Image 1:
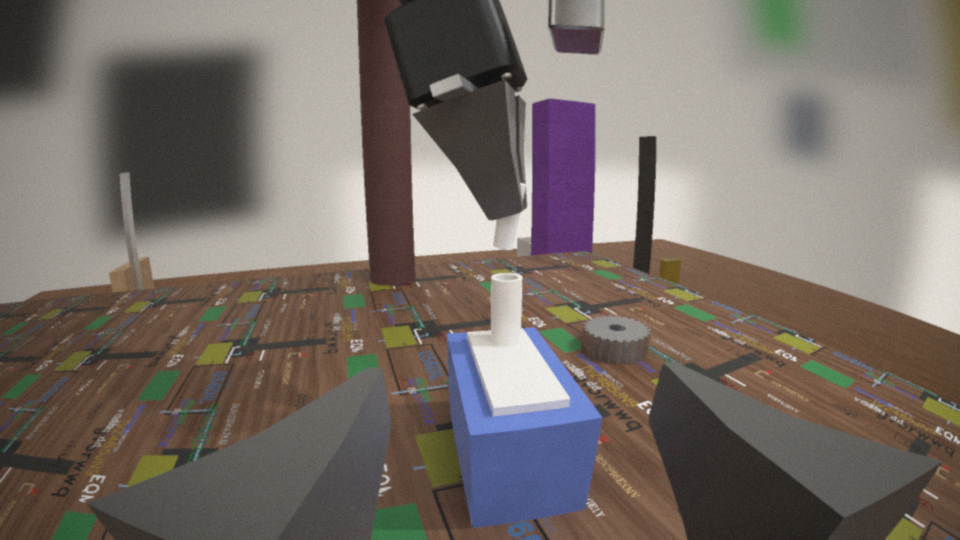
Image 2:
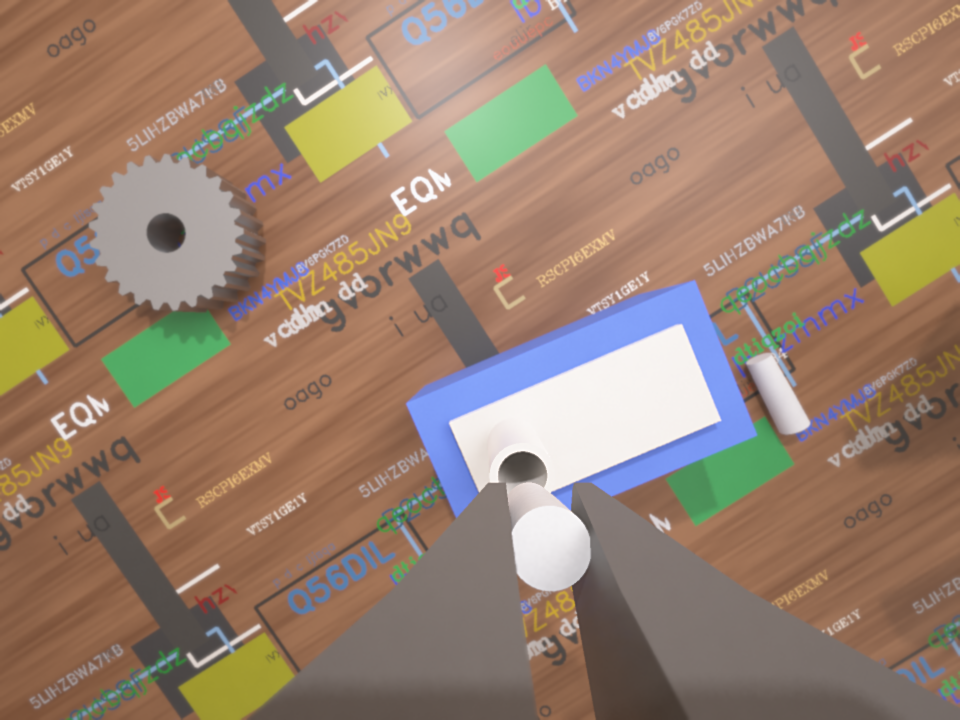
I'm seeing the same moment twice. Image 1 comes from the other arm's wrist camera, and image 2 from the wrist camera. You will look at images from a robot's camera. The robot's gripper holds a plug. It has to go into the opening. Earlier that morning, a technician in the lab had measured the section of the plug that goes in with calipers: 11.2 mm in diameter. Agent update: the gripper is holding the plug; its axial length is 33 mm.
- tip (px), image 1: [502, 247]
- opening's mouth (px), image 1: [506, 277]
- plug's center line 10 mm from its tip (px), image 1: [506, 227]
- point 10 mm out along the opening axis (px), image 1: [507, 258]
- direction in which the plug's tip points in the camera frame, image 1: [-0.16, 0.95, 0.28]
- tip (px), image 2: [529, 507]
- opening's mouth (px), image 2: [522, 475]
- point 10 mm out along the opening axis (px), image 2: [526, 488]
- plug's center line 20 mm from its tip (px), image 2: [539, 528]
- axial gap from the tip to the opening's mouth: 15.6 mm
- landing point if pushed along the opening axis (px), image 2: [522, 484]
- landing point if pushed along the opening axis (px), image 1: [502, 277]
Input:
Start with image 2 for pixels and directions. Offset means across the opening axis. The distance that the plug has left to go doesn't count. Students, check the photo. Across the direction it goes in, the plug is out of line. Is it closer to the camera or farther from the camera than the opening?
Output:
Farther
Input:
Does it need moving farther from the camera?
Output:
No.
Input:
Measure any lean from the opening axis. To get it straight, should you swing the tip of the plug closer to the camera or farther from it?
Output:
closer
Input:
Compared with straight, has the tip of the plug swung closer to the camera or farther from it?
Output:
farther
